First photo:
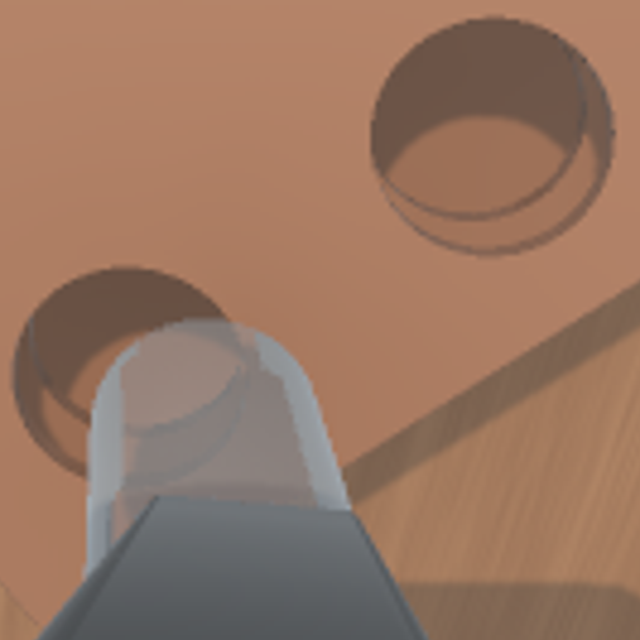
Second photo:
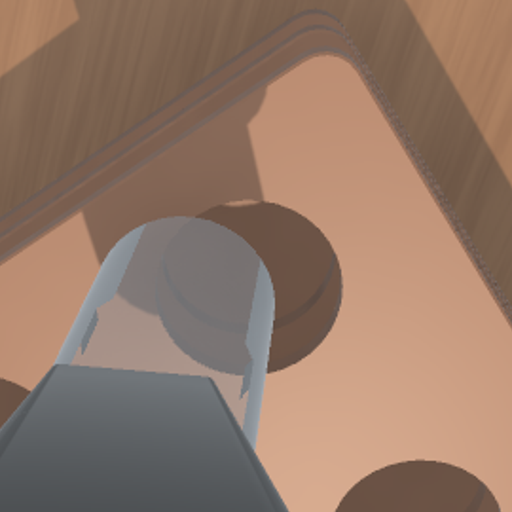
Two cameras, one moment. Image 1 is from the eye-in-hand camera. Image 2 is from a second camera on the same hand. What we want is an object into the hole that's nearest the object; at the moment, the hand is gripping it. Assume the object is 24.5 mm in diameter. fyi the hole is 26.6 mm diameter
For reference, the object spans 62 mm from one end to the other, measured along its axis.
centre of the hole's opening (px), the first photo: (129, 380)
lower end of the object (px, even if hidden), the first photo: (204, 424)
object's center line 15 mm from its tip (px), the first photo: (212, 479)
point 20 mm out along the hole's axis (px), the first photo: (115, 449)
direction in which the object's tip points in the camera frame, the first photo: [-0.08, -0.47, 0.88]
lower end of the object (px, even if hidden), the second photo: (184, 300)
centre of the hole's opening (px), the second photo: (248, 291)
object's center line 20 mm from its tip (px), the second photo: (165, 363)
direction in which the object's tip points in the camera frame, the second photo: [0.15, -0.49, 0.86]
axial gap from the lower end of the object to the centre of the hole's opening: 8.8 mm
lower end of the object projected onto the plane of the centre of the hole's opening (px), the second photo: (187, 277)
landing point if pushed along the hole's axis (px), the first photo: (206, 395)
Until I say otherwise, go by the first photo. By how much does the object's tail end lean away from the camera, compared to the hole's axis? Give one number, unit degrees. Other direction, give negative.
-1
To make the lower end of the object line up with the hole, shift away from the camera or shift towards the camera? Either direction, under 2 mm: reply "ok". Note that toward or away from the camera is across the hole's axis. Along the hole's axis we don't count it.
ok
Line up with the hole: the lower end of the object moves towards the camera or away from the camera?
towards
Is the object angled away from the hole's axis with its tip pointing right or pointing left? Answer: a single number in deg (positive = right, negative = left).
-4
